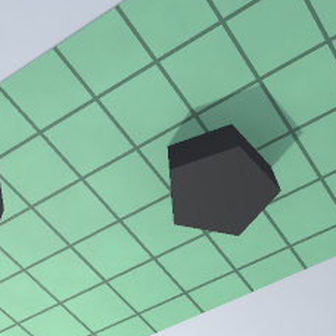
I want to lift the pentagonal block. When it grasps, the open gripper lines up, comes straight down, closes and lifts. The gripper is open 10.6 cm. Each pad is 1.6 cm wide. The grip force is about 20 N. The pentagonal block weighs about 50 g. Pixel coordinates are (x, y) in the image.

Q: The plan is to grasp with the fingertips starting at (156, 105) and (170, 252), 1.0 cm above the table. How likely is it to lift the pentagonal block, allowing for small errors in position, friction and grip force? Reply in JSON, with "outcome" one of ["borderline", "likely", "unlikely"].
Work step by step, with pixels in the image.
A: Way in: clear.
The fingers overlap it by 1.2 cm from their tips.
Width at the pads: 4.0 cm
Once gripped, the pads press on it about 20° from head-on.
Weight: about 50 g
Center of mass: (217, 182), 2.6 cm horizontally from the middle of where it's gripped
The pads can hold that.
Answer: {"outcome": "likely"}
